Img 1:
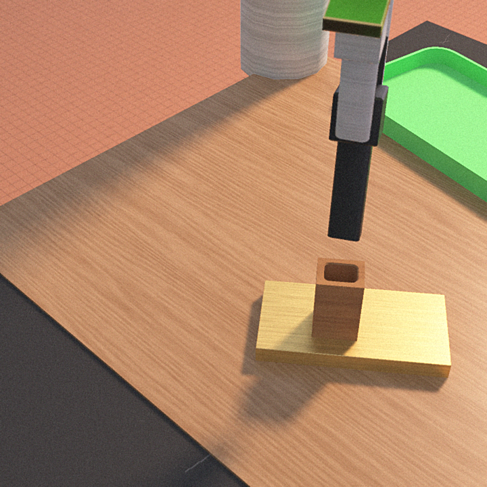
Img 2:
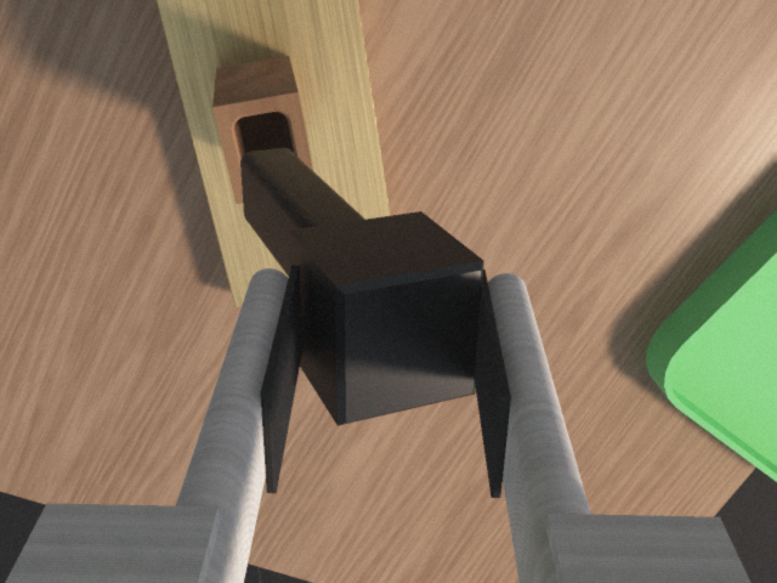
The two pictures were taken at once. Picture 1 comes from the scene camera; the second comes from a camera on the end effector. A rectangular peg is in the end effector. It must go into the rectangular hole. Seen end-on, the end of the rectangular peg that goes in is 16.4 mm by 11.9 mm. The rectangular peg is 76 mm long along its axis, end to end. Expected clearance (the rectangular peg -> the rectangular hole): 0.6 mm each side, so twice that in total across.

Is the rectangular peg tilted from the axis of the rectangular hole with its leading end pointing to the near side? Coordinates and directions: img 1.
Yes
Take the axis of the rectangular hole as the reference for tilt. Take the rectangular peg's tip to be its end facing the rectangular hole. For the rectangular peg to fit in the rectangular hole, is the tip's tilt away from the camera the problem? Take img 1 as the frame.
No
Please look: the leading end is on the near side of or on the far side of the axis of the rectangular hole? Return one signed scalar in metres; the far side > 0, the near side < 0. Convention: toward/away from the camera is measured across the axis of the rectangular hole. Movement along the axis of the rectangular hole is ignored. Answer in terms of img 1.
0.000
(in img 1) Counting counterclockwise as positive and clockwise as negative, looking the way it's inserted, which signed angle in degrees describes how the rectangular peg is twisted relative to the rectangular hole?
-9°
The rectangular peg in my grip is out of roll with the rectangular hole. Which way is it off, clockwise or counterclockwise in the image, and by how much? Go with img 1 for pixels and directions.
Clockwise, by 9°.
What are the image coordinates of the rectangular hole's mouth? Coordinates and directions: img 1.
(340, 272)
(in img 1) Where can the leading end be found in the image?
(344, 234)
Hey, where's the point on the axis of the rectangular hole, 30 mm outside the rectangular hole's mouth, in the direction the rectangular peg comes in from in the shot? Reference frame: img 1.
(345, 229)
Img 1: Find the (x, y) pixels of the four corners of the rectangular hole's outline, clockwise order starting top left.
(324, 262), (357, 265), (357, 282), (323, 279)
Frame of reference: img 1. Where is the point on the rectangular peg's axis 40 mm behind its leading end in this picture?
(353, 161)
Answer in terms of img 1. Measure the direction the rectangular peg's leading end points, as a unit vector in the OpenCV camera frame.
[-0.05, 0.89, 0.46]
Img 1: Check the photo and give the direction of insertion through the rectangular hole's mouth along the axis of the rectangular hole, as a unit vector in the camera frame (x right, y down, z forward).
[0.00, 0.75, 0.66]
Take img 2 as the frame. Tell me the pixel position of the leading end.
(268, 185)
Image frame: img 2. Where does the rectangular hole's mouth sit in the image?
(266, 149)
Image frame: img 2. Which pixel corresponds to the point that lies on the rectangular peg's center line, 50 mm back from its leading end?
(349, 275)
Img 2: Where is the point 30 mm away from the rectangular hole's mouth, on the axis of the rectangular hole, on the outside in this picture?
(270, 192)
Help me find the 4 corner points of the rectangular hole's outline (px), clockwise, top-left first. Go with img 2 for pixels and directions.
(231, 119), (285, 110), (299, 177), (247, 187)
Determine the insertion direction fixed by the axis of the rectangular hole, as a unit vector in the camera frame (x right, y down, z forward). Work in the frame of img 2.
[-0.16, -0.46, 0.88]
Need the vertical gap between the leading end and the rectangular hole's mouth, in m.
0.027 m
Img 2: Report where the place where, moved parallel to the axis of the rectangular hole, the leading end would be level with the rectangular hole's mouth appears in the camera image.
(265, 148)
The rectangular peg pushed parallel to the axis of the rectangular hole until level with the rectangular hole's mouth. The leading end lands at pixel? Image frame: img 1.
(340, 272)
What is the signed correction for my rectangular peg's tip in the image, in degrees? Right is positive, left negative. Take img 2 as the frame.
14°
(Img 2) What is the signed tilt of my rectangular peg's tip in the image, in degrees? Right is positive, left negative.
-14°
